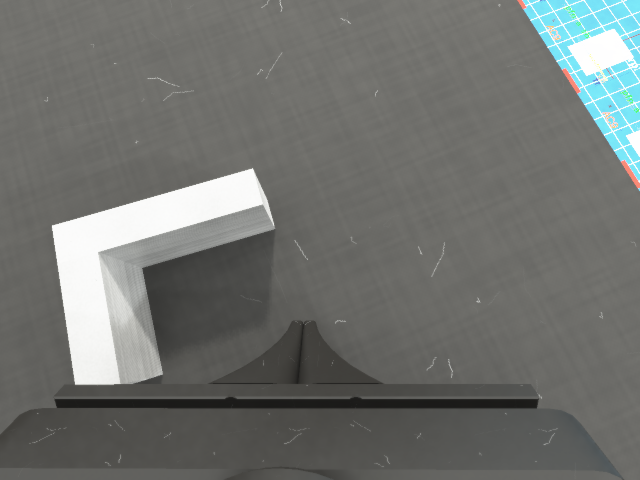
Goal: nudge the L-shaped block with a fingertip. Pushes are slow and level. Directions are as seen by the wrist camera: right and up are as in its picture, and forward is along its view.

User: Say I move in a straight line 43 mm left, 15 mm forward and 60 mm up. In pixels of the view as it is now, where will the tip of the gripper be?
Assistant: [204, 188]

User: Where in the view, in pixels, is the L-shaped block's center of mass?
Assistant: [152, 262]

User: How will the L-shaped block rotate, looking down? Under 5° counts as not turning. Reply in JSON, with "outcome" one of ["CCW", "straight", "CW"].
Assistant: {"outcome": "CCW"}

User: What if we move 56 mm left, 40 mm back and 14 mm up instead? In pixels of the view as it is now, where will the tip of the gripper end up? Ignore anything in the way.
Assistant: [108, 319]
